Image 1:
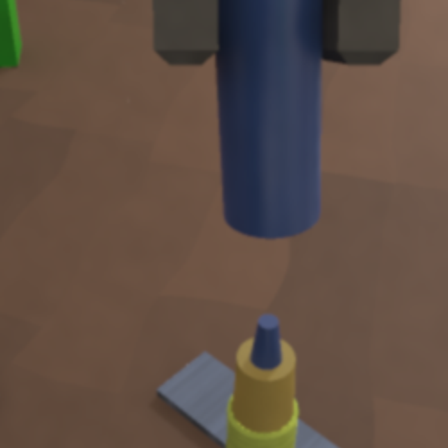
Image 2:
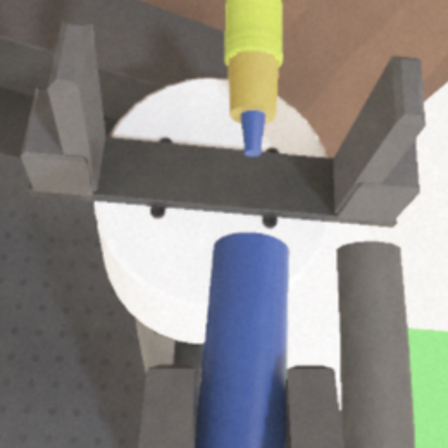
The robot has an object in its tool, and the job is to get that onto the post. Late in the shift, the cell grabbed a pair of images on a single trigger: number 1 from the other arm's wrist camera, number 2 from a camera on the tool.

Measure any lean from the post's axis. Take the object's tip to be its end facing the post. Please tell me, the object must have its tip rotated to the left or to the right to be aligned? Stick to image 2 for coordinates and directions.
To the left.
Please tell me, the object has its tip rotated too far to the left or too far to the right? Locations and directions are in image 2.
Too far to the right.
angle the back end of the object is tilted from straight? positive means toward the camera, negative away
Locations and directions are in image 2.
+8°
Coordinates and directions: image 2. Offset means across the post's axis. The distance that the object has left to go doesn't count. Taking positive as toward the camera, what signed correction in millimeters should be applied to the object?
-2 mm
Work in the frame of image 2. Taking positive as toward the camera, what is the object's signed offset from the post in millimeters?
+2 mm
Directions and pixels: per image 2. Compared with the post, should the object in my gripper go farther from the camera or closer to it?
It should go farther from the camera.
